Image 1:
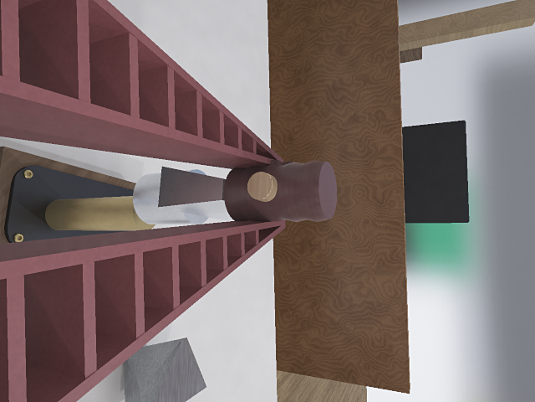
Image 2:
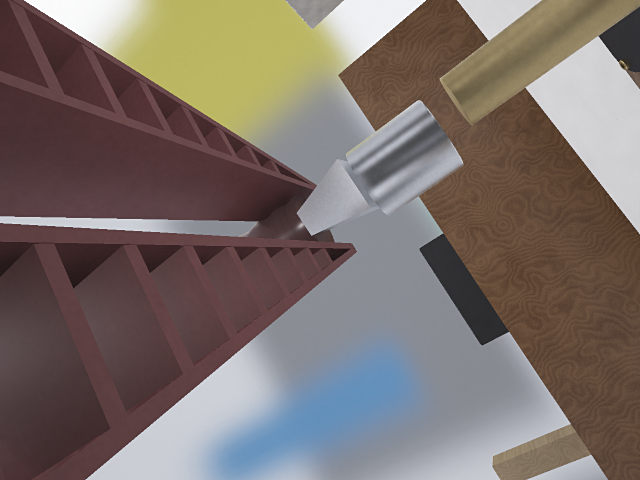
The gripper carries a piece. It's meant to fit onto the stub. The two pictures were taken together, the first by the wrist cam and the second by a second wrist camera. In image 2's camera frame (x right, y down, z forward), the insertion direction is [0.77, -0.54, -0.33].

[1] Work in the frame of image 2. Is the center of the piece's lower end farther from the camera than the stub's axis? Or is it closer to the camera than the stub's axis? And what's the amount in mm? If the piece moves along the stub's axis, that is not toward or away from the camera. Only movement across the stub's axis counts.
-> Closer, 6.2 mm
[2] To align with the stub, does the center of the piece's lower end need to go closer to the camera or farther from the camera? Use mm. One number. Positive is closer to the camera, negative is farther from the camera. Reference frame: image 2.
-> -6.2
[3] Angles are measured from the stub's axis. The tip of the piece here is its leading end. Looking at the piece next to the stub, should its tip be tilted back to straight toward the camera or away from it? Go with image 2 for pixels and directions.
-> Its tip should be tilted back toward the camera.
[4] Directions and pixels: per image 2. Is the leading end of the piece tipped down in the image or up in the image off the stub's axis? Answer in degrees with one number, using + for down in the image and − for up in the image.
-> +1
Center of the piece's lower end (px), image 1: (152, 199)
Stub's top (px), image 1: (146, 213)
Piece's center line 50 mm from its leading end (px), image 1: (251, 194)
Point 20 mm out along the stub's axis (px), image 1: (181, 212)
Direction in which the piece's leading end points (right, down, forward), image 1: [-0.89, 0.03, 0.46]
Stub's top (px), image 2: (455, 102)
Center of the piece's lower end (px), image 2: (441, 132)
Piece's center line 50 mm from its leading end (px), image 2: (301, 231)
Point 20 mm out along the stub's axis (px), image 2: (397, 145)
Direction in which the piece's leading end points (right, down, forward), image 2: [0.79, -0.54, -0.28]
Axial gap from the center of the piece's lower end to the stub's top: 7.9 mm
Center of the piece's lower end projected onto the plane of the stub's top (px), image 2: (466, 114)
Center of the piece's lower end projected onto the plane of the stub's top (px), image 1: (138, 199)
